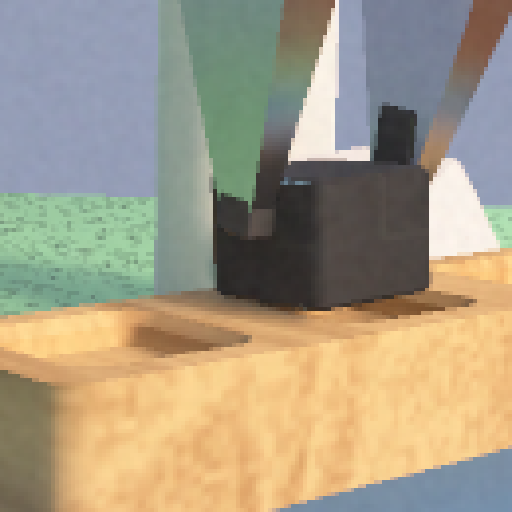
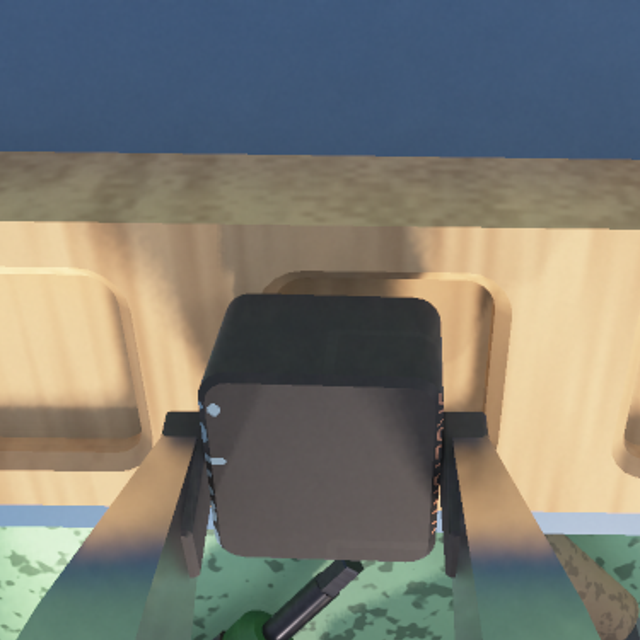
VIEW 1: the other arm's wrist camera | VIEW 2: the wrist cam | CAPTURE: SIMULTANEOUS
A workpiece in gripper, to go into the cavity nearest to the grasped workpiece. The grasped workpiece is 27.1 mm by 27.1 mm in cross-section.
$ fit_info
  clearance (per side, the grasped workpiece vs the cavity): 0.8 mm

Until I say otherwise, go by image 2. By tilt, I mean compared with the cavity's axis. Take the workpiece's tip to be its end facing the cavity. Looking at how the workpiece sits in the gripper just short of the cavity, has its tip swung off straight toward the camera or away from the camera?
Its tip has swung 1.5° away from the camera.
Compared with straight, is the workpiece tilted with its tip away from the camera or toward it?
It's tilted with its tip away from the camera.
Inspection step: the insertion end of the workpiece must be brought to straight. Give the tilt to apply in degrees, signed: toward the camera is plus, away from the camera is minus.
1.5°
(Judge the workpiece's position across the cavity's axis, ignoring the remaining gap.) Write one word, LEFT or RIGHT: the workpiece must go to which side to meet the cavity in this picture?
RIGHT
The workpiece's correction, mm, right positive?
6 mm
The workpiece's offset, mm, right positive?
-6 mm
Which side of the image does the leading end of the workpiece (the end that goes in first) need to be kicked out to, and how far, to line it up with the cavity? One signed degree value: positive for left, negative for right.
1.6°
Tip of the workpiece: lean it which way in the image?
Left
